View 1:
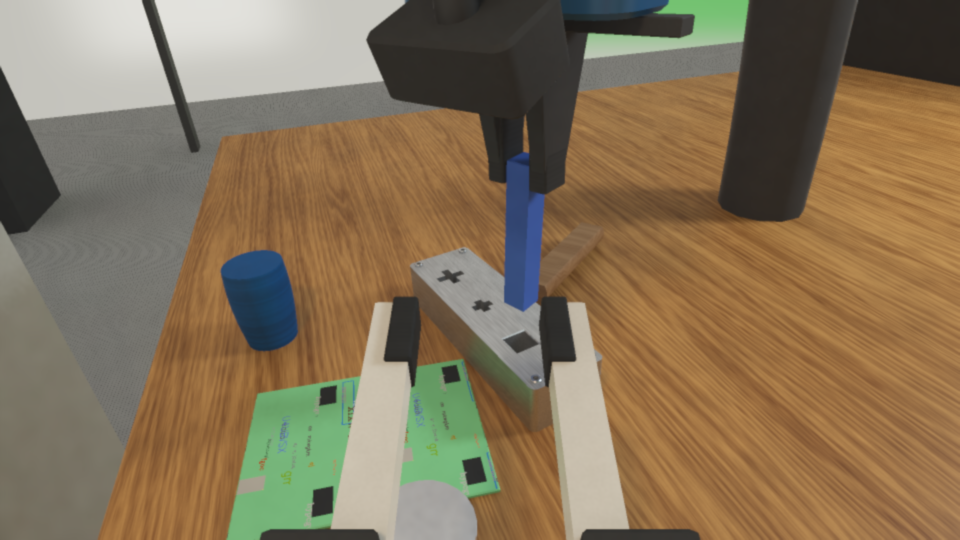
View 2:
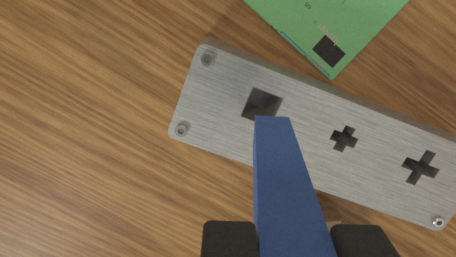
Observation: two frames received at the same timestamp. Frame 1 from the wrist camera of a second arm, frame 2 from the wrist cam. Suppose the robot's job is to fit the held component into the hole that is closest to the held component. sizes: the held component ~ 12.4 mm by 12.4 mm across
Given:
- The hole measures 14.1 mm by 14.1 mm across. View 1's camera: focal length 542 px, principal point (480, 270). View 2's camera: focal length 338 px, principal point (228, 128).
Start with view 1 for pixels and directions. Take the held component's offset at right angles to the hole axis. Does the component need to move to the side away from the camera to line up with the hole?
No

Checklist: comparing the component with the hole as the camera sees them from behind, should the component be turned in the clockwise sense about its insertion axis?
Yes

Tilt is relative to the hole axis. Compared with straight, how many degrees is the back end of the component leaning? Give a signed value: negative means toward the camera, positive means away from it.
-4°

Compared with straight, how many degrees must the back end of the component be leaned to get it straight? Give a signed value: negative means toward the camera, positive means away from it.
+4°

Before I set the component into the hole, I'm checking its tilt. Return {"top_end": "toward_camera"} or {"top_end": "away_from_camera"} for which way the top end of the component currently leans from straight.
{"top_end": "toward_camera"}

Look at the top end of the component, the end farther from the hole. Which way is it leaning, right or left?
Right

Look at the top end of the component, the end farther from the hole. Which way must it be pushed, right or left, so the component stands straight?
Left
